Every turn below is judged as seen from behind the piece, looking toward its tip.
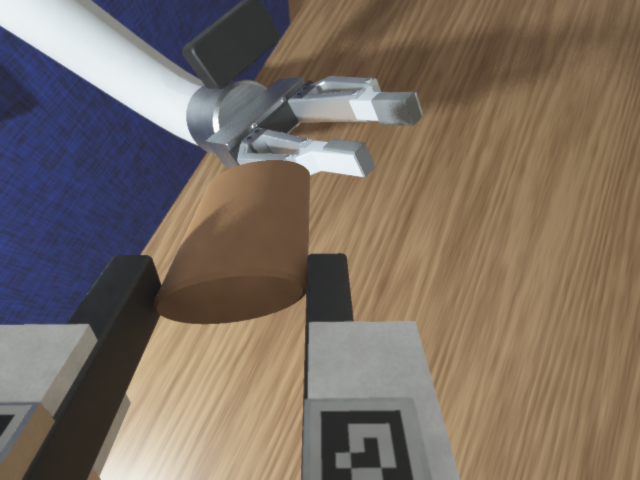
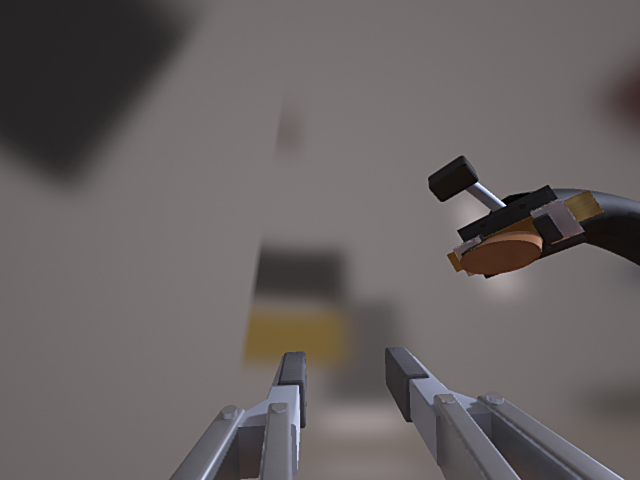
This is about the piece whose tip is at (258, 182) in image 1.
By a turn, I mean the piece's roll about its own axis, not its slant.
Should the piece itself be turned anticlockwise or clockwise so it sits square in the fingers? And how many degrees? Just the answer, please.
clockwise, 12°
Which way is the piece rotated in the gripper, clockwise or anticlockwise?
anticlockwise
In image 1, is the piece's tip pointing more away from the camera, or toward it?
away
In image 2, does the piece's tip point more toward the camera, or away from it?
toward
